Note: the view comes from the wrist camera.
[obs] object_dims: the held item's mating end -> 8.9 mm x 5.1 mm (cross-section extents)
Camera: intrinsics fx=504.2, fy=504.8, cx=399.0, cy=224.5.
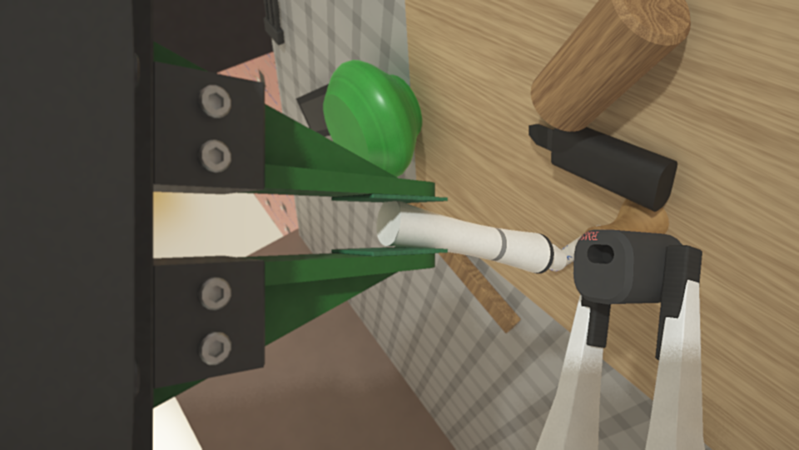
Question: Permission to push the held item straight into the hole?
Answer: No. Swing the held item's rear end 7° down in the image, pivoting on its leading end. Roll it 29° counterclockwise, as seen from its rear end. Move the held item 1.4 mm up in the image. Then guide it straight in.

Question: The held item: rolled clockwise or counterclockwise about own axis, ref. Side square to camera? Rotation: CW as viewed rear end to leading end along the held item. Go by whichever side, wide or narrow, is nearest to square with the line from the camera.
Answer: Clockwise

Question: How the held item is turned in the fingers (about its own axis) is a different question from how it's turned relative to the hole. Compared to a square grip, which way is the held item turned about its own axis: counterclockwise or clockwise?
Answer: Clockwise

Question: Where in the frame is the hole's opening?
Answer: (600, 253)

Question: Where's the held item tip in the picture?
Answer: (555, 257)

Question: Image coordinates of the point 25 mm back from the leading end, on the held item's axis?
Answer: (480, 241)

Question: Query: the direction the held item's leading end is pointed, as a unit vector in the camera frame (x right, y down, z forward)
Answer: [0.86, 0.18, 0.47]

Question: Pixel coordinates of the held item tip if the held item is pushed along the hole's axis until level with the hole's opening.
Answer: (599, 258)

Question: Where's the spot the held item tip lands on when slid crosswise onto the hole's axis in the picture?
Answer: (556, 252)
